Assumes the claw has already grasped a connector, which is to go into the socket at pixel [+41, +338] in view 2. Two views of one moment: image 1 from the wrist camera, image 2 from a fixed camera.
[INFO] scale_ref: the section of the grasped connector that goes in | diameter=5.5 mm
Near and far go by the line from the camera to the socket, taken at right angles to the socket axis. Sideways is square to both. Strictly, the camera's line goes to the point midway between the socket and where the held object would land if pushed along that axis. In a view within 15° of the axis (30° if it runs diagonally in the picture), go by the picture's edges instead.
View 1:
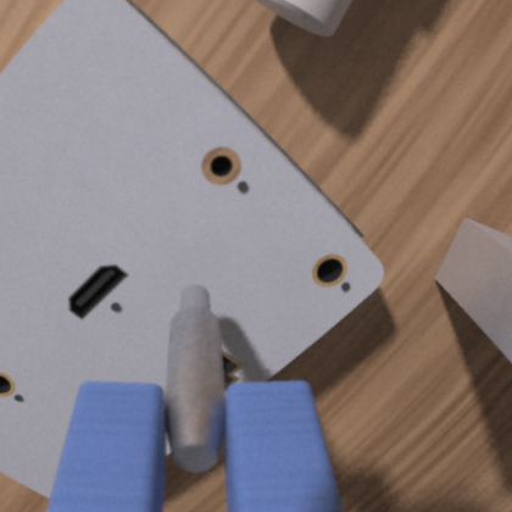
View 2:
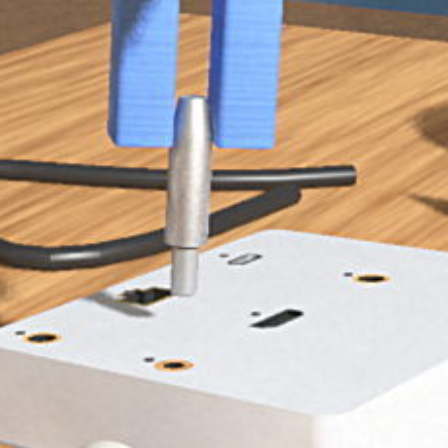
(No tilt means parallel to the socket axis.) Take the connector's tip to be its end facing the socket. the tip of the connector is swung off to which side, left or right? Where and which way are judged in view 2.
left

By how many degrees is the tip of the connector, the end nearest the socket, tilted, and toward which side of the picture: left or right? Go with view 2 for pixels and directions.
5° to the left

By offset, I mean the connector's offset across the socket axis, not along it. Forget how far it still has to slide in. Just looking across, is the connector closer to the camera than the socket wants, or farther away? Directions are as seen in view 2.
farther away

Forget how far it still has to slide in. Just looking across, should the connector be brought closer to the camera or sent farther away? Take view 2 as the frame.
closer

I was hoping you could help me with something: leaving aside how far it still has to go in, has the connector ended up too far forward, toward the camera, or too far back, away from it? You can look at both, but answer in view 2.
back

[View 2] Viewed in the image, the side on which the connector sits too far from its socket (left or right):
Right

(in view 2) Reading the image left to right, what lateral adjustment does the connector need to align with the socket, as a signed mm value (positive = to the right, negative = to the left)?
-29.0 mm
